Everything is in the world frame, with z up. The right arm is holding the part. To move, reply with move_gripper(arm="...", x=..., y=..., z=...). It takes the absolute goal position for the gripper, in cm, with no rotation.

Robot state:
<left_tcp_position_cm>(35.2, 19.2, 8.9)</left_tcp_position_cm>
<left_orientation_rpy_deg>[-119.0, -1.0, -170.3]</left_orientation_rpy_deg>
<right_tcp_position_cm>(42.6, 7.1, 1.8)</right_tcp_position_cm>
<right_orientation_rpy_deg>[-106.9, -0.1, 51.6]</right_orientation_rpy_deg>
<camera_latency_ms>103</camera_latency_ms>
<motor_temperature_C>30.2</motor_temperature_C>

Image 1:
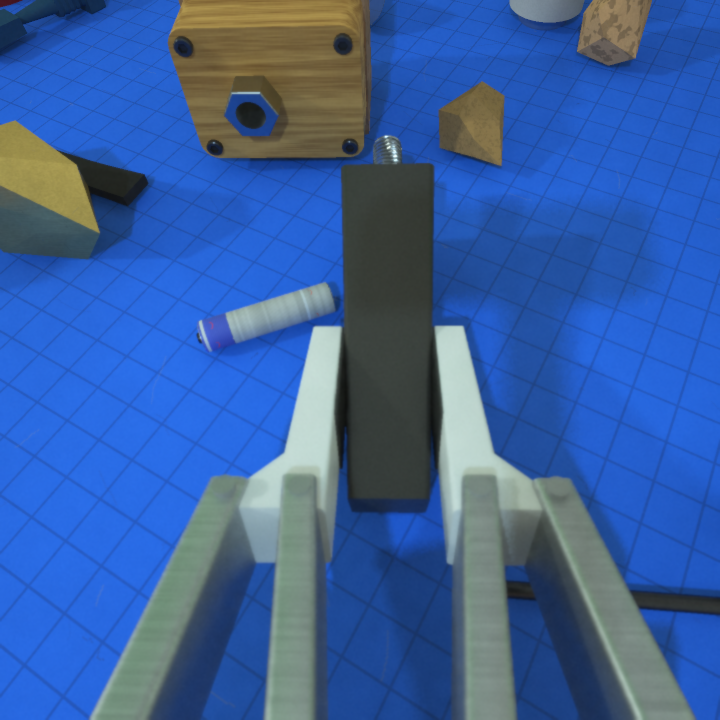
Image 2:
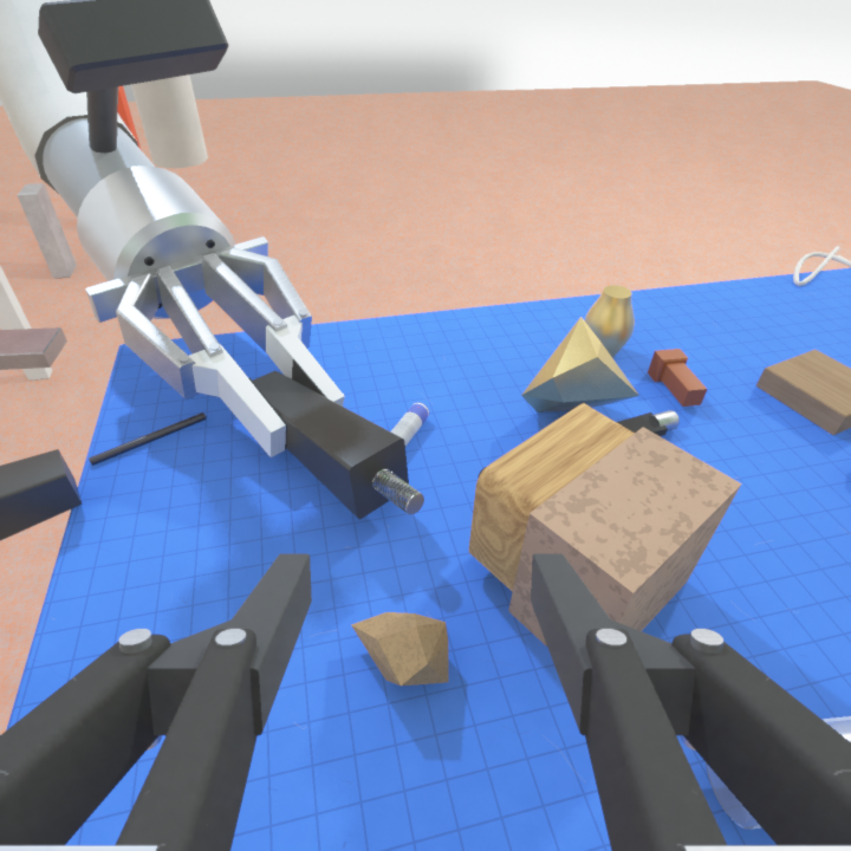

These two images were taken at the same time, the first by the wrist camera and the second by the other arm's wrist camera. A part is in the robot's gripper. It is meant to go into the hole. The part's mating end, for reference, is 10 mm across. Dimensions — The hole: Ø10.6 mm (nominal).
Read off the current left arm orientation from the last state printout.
[-119.0, -1.0, -170.3]
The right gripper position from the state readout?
(42.6, 7.1, 1.8)
